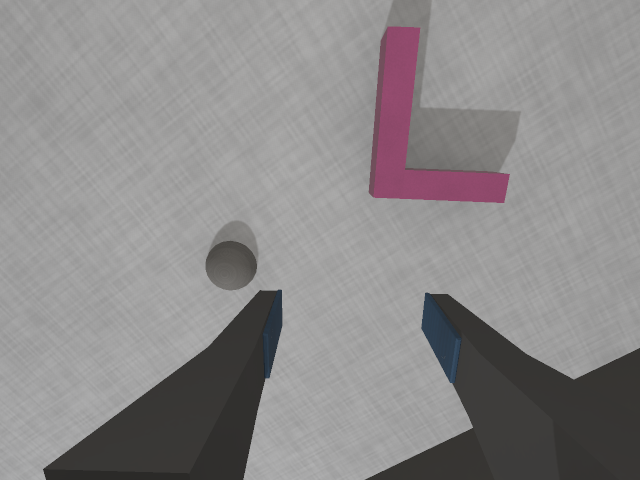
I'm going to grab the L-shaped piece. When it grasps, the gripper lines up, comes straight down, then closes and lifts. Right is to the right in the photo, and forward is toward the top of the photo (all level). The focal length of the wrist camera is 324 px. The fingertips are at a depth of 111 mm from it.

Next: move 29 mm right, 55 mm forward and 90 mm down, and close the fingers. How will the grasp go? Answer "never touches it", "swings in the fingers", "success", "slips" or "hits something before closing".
success

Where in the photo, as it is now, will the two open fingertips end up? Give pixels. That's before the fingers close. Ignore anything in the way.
(352, 142) and (437, 143)

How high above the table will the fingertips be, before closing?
4 mm

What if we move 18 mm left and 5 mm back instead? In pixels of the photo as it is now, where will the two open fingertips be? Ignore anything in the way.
(232, 320) and (370, 323)
